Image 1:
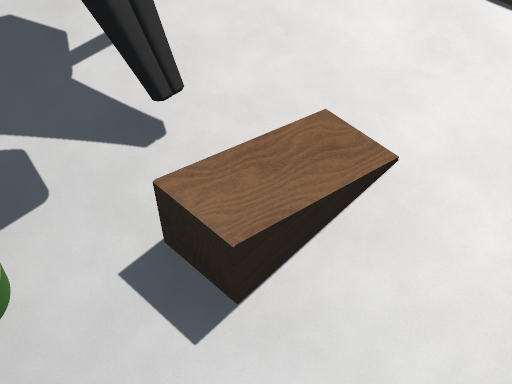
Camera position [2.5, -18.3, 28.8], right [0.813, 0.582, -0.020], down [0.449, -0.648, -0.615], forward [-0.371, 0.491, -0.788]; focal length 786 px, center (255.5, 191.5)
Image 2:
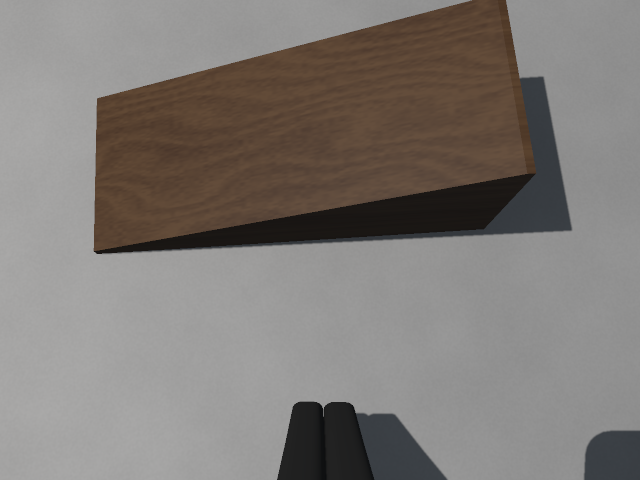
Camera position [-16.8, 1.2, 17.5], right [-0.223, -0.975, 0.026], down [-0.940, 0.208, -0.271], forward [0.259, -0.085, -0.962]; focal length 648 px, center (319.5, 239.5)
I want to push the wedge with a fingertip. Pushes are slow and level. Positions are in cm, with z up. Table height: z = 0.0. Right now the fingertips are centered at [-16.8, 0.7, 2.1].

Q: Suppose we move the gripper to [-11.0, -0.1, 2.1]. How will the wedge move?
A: It slides, and turns clockwise by about 10° (seen from above).
